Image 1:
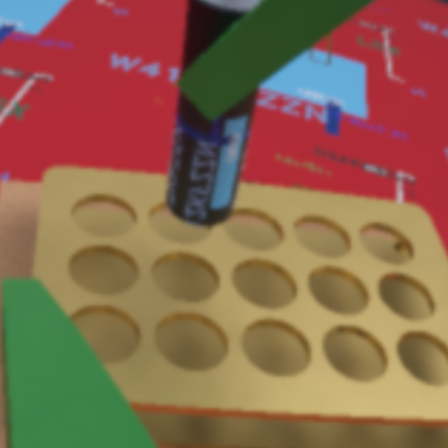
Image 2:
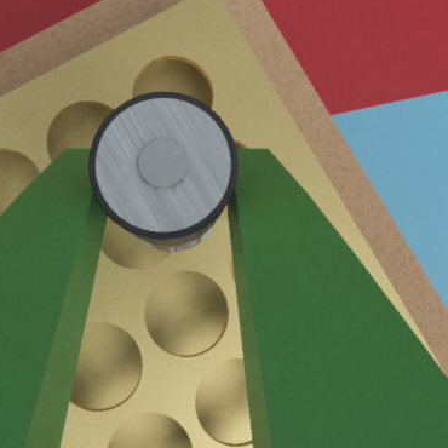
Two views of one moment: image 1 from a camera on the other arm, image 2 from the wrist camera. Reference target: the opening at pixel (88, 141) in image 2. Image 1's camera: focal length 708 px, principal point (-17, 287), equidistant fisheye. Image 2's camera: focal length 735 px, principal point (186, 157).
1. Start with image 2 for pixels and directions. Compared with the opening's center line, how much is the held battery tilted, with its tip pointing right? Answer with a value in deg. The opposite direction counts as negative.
6

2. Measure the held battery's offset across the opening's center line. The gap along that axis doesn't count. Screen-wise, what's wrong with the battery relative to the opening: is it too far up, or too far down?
It's too far down on the screen.

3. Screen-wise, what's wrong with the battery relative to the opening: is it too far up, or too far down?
It's too far down on the screen.

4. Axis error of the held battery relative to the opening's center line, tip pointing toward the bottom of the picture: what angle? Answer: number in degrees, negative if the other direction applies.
1
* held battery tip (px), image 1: (199, 202)
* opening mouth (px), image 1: (103, 269)
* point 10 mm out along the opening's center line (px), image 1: (107, 245)
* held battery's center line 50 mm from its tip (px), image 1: (222, 60)
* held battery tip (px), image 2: (172, 206)
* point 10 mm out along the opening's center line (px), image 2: (87, 135)
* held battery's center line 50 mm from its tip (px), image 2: (166, 181)
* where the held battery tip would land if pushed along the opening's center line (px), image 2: (165, 213)
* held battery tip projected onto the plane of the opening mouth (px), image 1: (186, 258)

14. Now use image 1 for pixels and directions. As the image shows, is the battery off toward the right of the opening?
Yes

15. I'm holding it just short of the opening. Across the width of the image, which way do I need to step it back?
To the left.
